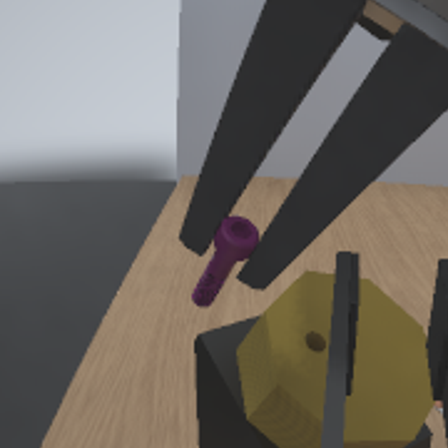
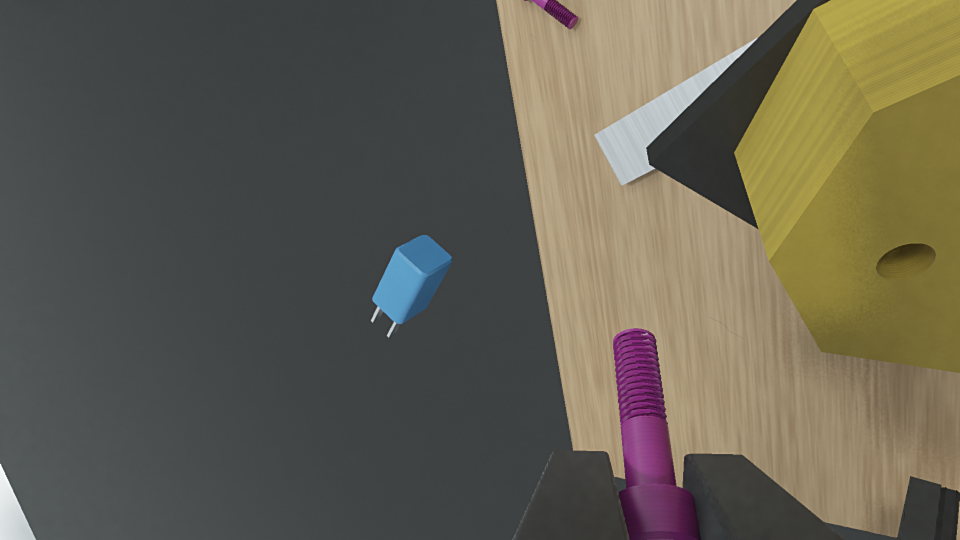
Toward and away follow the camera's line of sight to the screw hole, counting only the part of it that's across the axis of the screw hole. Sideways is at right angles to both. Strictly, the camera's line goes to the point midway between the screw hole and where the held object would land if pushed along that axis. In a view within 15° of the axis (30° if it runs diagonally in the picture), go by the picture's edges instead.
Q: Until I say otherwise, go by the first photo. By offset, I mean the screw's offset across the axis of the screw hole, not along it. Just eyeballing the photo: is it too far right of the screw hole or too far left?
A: It's too far left.
